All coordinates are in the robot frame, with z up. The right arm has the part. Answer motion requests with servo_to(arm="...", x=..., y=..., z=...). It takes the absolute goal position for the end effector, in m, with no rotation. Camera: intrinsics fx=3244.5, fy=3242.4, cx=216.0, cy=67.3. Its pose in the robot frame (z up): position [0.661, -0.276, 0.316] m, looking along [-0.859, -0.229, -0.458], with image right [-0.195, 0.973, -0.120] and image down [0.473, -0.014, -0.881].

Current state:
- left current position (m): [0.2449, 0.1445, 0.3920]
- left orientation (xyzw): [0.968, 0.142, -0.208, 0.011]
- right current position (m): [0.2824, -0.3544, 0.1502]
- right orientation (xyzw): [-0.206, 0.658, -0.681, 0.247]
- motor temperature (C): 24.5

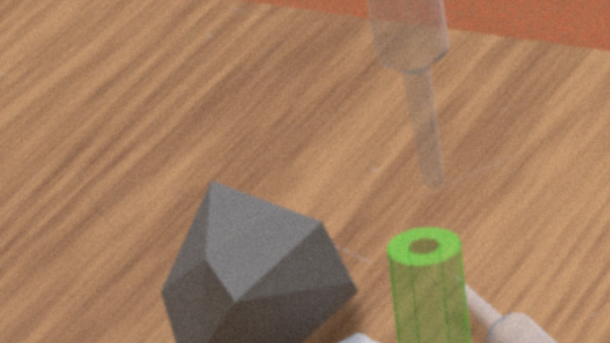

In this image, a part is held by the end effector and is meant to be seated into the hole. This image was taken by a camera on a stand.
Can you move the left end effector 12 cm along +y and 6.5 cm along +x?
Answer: servo_to(arm="left", x=0.3099, y=0.2645, z=0.3920)
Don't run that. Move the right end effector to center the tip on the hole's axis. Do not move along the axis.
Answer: servo_to(arm="right", x=0.2809, y=-0.3570, z=0.1502)
